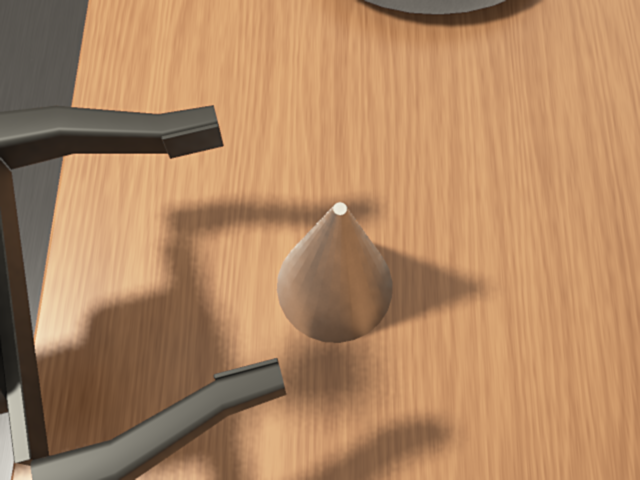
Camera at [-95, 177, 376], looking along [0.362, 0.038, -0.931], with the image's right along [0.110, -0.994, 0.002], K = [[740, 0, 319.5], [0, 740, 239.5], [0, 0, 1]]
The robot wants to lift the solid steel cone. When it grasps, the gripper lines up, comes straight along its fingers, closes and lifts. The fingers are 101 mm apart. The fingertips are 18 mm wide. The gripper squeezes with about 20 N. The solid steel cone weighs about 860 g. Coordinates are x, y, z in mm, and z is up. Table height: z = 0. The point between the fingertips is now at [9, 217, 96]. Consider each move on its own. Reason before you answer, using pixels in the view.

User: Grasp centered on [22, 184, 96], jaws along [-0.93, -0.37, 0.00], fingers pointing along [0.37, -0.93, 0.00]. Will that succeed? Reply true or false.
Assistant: Open fingertips: [300, 118] and [366, 338]
Their height above the table: 96 mm
Way in: clear.
The fingers overlap it by 2 mm from their tips.
They meet a corner or a slope.
That's too steep for friction to hold.
Answer: false

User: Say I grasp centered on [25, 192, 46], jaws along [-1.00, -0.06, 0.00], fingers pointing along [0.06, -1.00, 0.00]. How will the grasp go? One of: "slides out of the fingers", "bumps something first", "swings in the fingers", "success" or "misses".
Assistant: Open fingertips: [307, 360] and [318, 159]
Their height above the table: 46 mm
Way in: clear.
The fingers overlap it by 9 mm from their tips.
They meet a corner or a slope.
That's too steep for friction to hold.
Answer: slides out of the fingers
